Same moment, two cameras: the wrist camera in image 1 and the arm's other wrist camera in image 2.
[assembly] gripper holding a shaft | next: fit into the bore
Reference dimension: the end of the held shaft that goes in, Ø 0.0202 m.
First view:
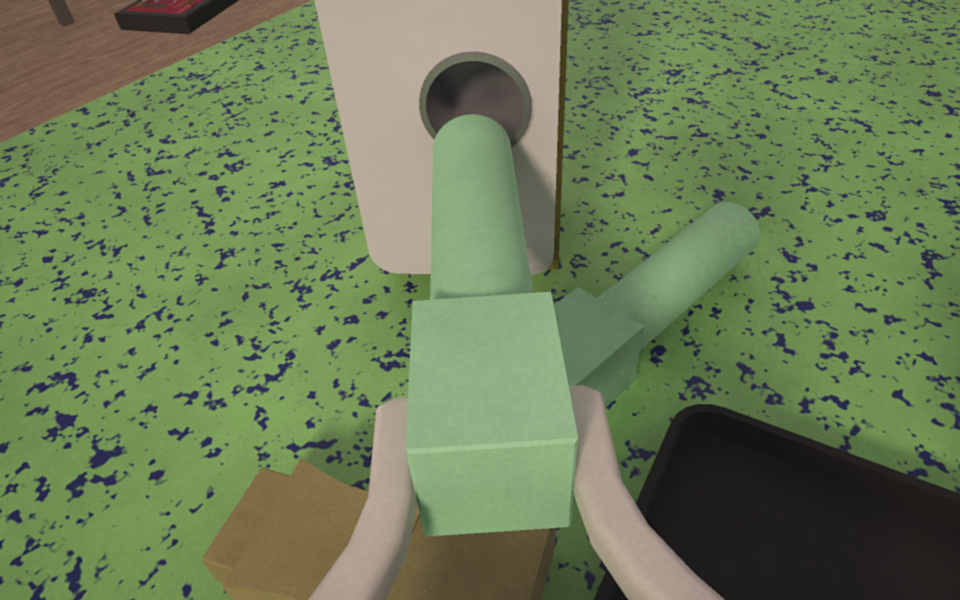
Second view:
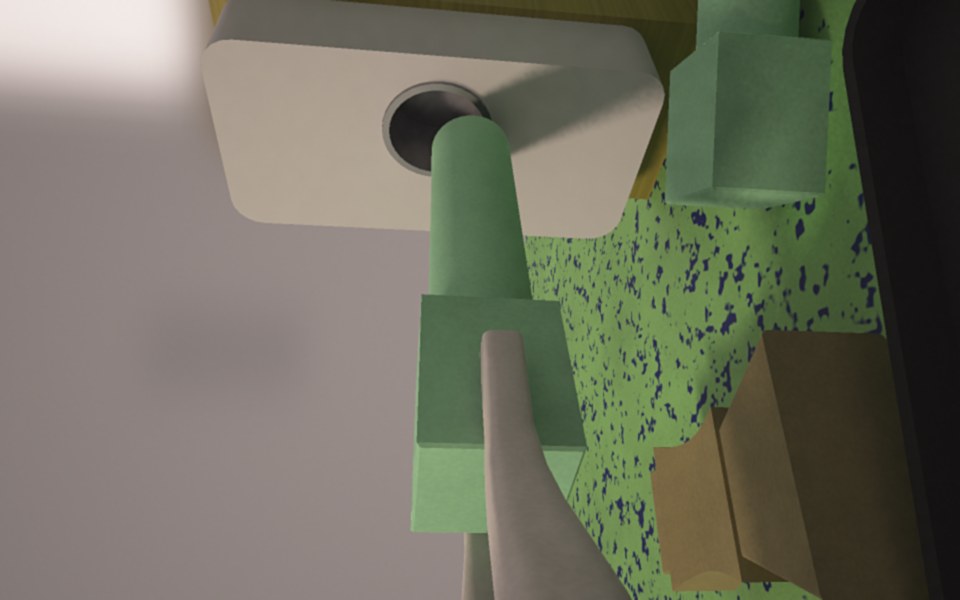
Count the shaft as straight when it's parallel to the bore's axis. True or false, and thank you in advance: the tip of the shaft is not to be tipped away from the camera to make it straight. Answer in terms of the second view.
True
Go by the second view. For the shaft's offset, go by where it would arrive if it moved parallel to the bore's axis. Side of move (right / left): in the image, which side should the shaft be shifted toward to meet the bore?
Left
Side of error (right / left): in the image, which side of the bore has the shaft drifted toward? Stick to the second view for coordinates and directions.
Right
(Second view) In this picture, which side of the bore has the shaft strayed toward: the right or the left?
It has strayed toward the right.
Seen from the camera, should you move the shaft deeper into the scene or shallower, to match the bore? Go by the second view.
Shallower
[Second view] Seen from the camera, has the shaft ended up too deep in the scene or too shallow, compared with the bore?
Too deep
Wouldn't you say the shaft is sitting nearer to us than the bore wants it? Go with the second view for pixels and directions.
No
